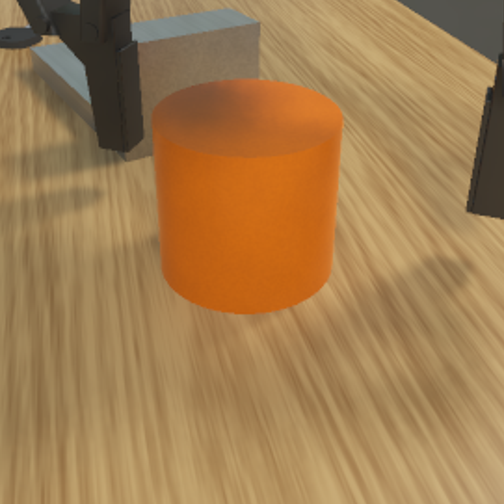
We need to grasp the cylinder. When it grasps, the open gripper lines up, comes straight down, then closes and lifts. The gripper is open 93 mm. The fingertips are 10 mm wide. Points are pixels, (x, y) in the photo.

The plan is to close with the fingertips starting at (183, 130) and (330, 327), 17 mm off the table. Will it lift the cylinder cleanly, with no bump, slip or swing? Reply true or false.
true
